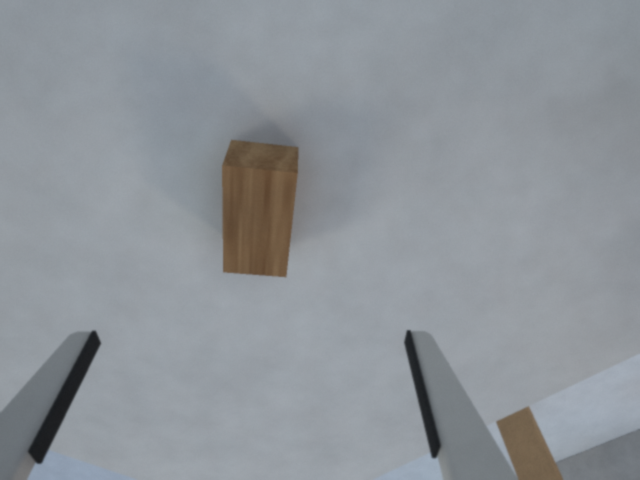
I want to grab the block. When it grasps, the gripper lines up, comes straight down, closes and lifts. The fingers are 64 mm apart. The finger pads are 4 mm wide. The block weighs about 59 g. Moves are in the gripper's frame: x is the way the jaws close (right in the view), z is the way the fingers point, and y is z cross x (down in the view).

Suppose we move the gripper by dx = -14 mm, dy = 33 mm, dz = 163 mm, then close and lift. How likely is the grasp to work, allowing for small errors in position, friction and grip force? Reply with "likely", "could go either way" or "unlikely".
could go either way
